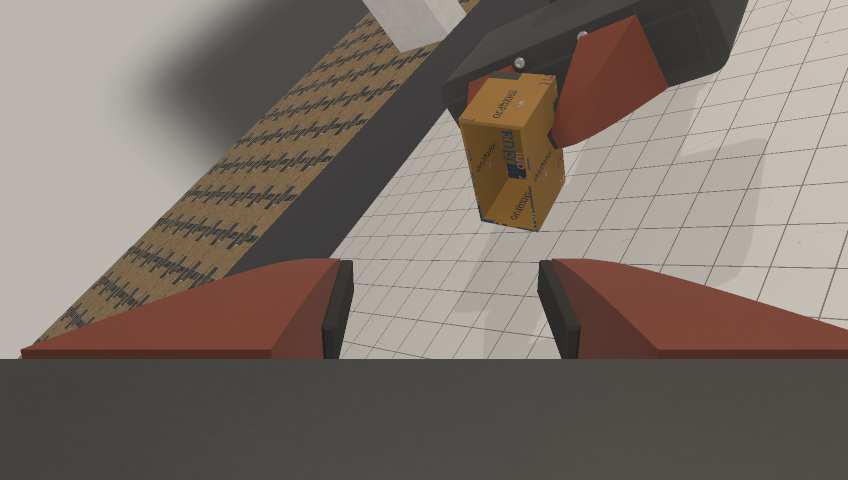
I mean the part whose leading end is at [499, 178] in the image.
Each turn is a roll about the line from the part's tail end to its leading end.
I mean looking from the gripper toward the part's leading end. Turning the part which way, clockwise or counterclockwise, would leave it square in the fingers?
clockwise
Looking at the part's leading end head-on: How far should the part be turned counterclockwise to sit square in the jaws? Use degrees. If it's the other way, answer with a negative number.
24
